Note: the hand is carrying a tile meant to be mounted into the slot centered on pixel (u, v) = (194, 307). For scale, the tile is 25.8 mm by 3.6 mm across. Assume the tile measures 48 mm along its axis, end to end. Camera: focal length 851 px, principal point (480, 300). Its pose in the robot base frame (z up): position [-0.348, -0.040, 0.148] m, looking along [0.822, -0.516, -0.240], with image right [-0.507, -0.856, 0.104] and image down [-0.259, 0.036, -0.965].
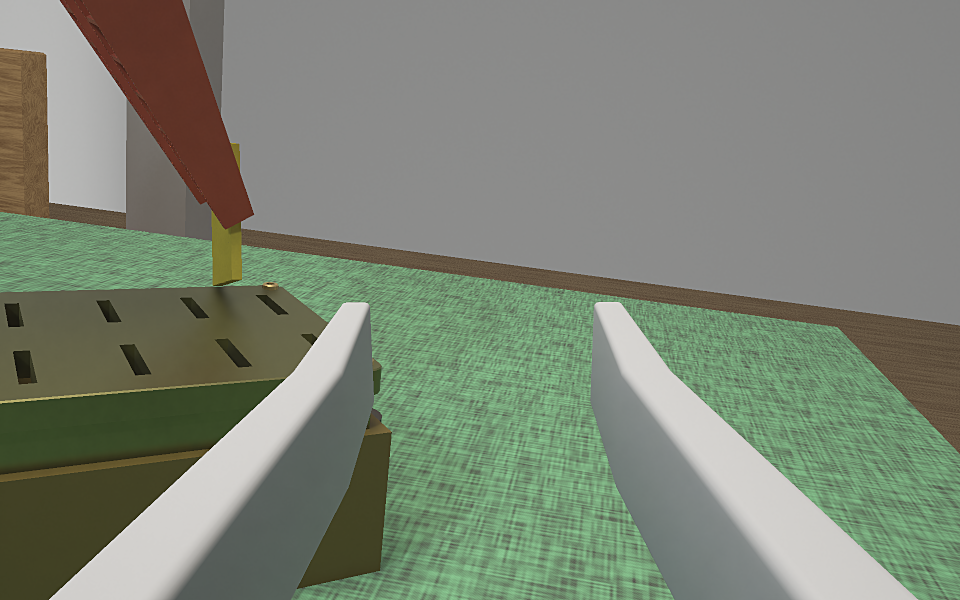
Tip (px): (226, 283)
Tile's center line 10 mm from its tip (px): (226, 255)
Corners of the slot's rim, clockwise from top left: (179, 297), (191, 297), (209, 318), (196, 318)
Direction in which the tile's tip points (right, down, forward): [0.03, 1.00, -0.06]
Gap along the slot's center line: 4.3 mm
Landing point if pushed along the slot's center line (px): (226, 294)
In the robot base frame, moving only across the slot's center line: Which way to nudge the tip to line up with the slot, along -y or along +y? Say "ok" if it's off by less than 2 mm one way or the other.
+y
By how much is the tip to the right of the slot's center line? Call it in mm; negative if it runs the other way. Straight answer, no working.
10.7
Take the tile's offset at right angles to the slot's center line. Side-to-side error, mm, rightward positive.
10.7 mm
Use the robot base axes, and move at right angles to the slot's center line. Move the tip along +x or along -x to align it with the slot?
-x
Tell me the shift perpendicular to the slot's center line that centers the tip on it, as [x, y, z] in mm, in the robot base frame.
[-15.3, 14.9, 0.0]
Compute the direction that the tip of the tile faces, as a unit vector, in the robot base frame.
[-0.32, 0.04, -0.95]
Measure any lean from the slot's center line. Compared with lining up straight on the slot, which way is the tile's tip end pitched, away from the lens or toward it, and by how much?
Toward the lens, 19°
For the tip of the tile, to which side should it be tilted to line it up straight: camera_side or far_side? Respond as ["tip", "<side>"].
["tip", "far_side"]
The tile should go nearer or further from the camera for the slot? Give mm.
Nearer, 18.4 mm.
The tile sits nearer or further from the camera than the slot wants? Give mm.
Further, 18.4 mm.
